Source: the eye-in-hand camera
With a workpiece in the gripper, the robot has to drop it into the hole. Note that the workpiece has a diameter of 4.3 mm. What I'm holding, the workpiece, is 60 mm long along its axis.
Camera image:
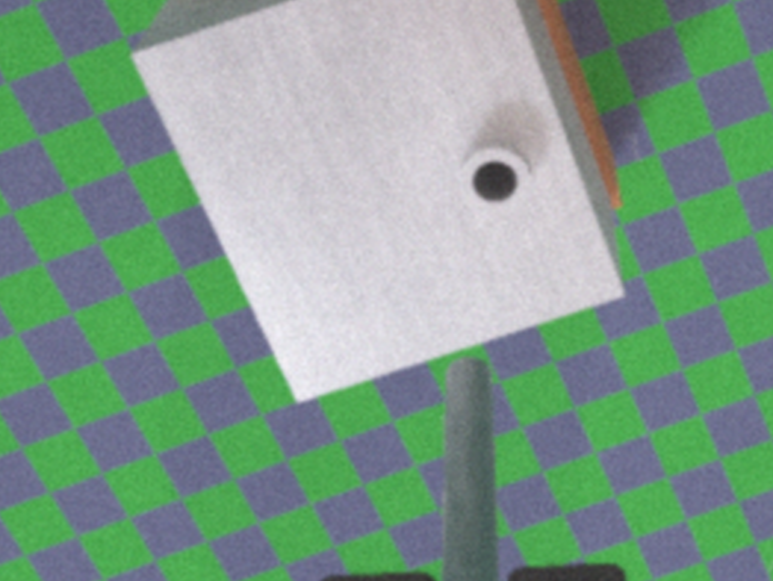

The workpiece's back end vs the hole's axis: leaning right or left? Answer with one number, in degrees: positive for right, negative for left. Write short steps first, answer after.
Leading end at [469, 376]
20 mm back along its center line: [470, 513]
If it were straight, that would be at [464, 511]
The difference has a component of 6.0 px right
At about 12.67 px/mm, that's 6.0 / 12.67 = 0.5 mm
Its back end leans asin(0.5 / 20) = 1° that way, so its leading end points left
Answer: 1
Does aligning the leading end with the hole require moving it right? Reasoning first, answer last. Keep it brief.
Leading end at [469, 376], hole at [495, 181]
Gap along the axis ≈ 41.6 mm
Pushed straight in, it lands at [476, 186]
Its miss has a component of 18.6 px left
Scale that way ≈ 8.65 px/mm
Offset = 18.6 / 8.65 = 2.2 mm
Answer: yes
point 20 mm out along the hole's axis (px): [494, 261]
